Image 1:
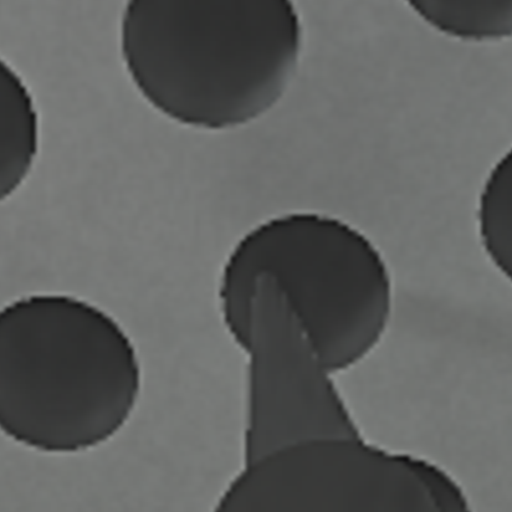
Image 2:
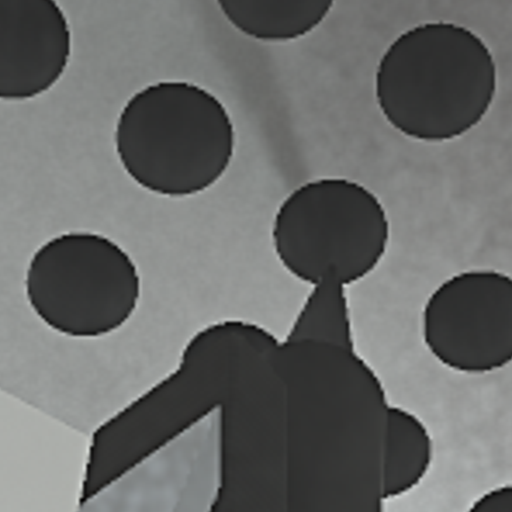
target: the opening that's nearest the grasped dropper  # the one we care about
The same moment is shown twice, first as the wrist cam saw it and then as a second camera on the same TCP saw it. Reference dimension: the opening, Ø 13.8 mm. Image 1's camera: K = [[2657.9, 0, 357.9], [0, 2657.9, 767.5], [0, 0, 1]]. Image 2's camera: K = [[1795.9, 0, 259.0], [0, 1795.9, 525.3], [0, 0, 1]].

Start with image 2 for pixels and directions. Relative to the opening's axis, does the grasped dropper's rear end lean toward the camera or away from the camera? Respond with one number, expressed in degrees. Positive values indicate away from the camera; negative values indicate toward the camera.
-7
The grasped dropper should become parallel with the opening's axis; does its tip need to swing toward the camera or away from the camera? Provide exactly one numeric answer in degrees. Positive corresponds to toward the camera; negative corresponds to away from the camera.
7
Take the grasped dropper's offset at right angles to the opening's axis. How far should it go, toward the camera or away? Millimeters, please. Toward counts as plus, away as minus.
+4 mm
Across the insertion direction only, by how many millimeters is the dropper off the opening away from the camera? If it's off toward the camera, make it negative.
+4 mm
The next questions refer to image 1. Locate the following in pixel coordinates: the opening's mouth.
(305,296)
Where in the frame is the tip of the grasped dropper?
(265,284)
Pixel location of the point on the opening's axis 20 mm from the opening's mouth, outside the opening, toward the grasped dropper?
(292,394)
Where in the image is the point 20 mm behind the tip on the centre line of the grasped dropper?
(288,383)
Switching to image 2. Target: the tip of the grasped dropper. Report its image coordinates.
(332,273)
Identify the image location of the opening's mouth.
(330,233)
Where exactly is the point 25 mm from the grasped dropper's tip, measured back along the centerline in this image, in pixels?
(320,340)
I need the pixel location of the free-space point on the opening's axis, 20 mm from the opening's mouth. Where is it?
(337,301)
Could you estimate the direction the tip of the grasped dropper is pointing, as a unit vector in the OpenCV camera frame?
[0.09, -0.42, 0.90]
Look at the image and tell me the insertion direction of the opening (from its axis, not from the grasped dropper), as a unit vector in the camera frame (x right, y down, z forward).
[0.00, -0.52, 0.85]
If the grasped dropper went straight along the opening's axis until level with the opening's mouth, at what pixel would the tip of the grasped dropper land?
(331,262)
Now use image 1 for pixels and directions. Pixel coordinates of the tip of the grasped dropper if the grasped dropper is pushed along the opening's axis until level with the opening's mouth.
(268,269)
